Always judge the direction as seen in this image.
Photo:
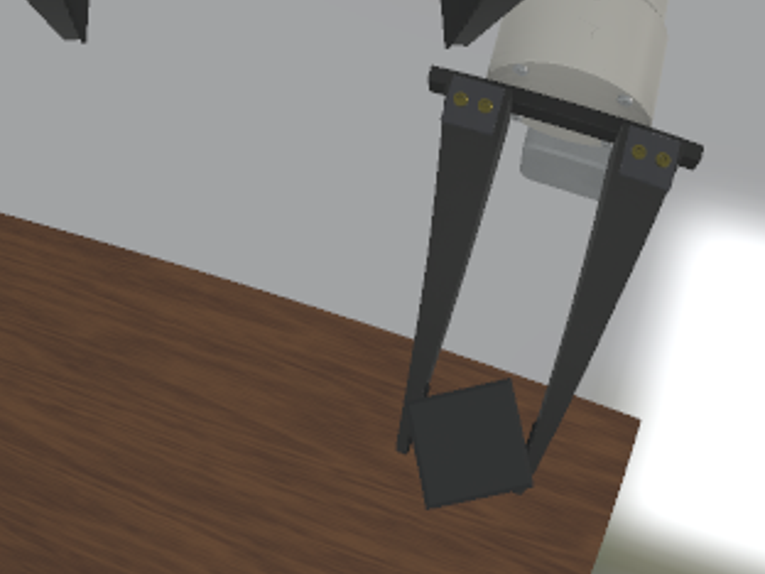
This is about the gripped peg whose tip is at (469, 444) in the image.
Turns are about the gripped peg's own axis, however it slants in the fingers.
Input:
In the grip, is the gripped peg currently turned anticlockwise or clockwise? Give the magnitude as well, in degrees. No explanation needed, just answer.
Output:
31° anticlockwise
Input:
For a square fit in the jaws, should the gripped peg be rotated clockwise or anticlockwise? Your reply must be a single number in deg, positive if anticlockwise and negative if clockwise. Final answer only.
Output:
-31
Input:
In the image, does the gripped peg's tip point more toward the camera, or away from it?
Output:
toward
